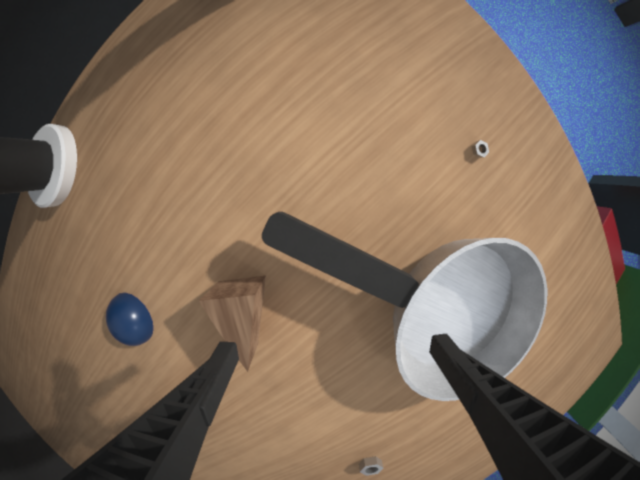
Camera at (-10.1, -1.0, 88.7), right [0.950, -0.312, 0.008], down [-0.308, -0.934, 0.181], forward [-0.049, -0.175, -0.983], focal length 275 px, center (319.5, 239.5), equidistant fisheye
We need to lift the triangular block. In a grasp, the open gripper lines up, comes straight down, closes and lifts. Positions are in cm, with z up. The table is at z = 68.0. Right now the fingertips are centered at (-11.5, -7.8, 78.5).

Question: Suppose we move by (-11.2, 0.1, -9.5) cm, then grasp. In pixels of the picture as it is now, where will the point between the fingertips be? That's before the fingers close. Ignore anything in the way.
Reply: (201, 317)

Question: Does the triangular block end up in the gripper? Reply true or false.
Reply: false

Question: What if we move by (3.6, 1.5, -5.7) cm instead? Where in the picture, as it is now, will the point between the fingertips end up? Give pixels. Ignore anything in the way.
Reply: (379, 262)

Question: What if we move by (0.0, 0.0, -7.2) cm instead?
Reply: (329, 292)
